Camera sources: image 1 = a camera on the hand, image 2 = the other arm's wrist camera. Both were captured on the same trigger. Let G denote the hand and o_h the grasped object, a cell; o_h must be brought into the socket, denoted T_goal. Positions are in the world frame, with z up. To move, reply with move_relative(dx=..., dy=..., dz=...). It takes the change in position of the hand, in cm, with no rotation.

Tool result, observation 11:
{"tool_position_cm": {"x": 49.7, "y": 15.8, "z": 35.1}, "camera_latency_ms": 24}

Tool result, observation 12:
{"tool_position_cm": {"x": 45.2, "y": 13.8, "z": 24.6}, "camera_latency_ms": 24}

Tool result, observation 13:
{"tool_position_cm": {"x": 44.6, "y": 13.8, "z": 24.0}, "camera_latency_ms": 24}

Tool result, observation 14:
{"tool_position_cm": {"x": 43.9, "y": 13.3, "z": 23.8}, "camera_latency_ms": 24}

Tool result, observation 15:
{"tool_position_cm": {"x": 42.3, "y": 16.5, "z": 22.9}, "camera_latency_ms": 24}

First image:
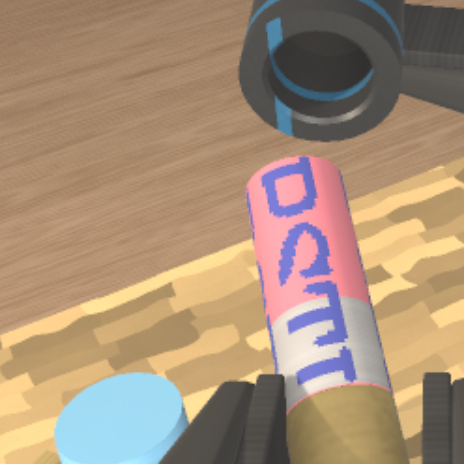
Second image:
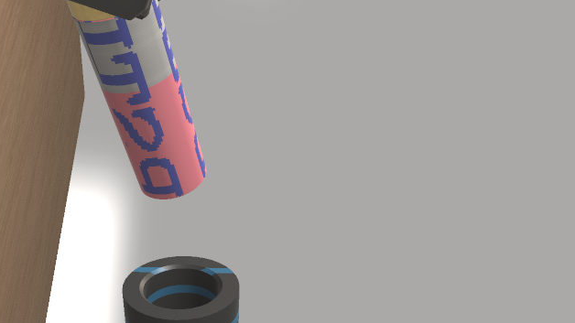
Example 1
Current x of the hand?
42.3 cm
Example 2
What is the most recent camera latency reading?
24 ms
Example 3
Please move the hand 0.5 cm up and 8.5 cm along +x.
move_relative(dx=8.5, dy=0.0, dz=0.5)
